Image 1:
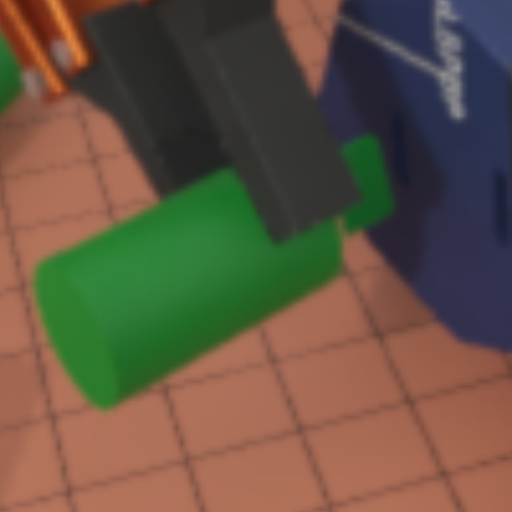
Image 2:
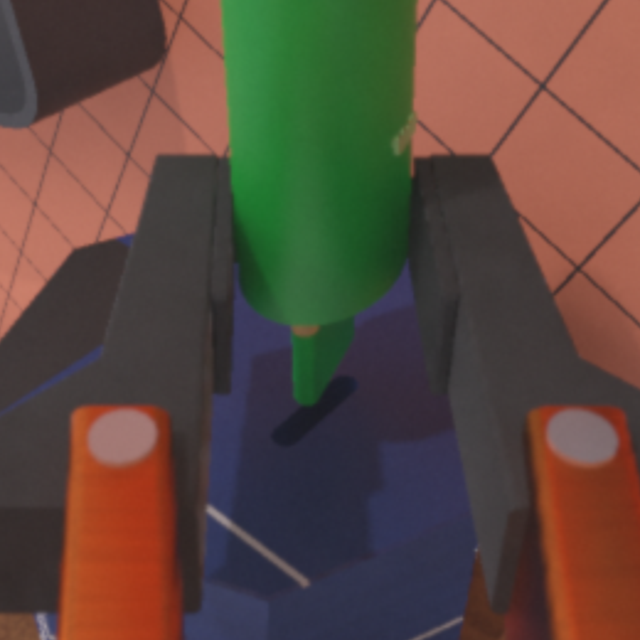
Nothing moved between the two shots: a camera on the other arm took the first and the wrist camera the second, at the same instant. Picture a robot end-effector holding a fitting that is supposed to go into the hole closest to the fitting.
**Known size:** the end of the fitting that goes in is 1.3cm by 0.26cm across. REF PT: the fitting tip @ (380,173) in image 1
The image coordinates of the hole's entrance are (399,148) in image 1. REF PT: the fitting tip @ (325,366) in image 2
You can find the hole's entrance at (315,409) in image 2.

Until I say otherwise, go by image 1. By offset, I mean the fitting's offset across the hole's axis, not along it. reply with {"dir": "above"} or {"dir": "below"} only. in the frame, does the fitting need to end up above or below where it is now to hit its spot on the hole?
{"dir": "above"}
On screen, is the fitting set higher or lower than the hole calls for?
lower
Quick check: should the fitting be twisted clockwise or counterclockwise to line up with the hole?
clockwise
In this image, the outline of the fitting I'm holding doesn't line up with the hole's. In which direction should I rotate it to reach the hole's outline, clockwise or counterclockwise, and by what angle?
Clockwise, 16°.
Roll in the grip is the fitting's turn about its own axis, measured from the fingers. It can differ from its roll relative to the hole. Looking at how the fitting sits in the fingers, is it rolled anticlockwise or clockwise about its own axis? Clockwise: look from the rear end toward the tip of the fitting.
Clockwise
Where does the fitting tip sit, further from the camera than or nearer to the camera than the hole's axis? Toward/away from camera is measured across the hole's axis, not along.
Further
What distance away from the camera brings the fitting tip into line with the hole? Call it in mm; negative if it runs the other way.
-0.9
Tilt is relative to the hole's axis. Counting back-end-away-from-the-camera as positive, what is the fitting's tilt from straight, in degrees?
-3 degrees
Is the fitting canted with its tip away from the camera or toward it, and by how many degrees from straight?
Tip away from the camera, 3°
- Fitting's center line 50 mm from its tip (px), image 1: (96,325)
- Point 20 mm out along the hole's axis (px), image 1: (292,203)
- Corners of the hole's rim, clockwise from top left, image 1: (390,107), (403,114), (409,188), (396,180)
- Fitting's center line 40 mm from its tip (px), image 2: (321,34)
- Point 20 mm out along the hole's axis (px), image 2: (325,264)
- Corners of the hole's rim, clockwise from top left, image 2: (266,436), (342,371), (362,384), (287,450)
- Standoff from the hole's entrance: 4.4 mm
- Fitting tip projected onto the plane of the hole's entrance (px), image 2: (323,395)
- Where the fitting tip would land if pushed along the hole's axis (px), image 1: (403,161)
